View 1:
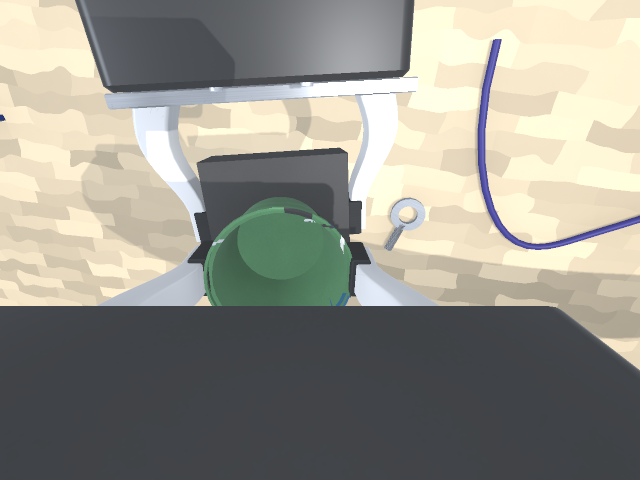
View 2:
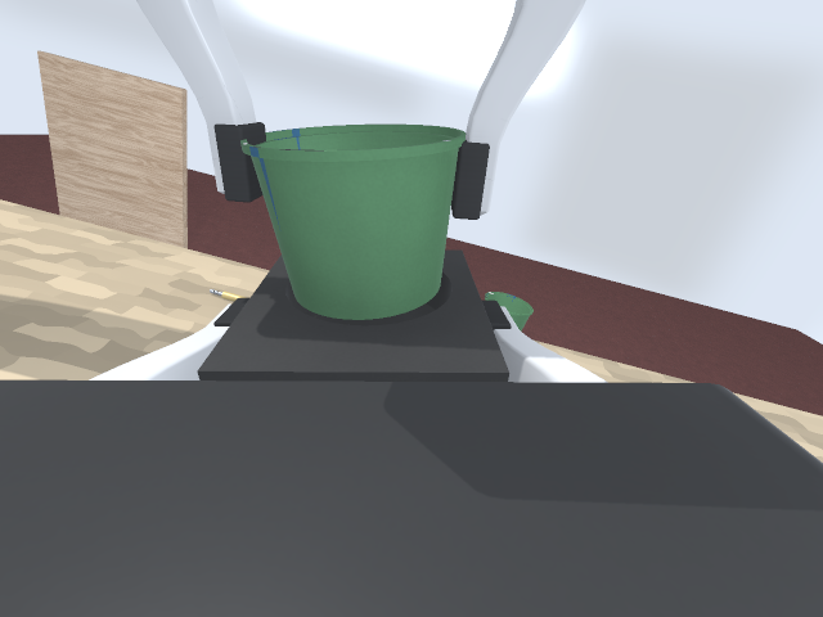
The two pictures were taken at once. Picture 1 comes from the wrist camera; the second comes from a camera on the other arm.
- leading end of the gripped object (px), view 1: (281, 240)
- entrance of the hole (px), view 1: (282, 249)
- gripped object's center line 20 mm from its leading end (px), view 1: (281, 256)
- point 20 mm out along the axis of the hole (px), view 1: (280, 267)
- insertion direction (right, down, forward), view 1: [-0.07, -0.37, 0.93]
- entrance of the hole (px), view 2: (370, 283)
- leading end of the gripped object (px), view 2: (368, 282)
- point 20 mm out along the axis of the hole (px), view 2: (368, 222)
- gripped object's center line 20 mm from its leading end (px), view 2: (363, 217)
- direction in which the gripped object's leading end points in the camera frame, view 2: [0.02, 0.87, 0.50]
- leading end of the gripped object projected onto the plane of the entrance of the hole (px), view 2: (368, 291)
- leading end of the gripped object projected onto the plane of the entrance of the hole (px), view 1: (281, 238)

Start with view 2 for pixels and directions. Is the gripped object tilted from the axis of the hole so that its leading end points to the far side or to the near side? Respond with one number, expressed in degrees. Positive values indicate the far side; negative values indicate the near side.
1

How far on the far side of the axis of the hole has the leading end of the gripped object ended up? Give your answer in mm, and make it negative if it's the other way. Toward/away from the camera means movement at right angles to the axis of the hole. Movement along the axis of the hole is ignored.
-6

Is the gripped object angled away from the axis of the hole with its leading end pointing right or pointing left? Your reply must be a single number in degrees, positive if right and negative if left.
3

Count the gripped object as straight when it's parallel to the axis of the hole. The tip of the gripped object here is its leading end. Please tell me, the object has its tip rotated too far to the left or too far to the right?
Too far to the right.
